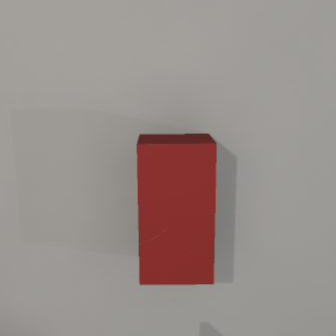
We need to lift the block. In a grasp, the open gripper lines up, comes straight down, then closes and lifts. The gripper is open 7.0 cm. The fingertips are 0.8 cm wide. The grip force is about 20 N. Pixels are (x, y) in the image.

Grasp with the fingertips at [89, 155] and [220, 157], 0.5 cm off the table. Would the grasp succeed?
Yes
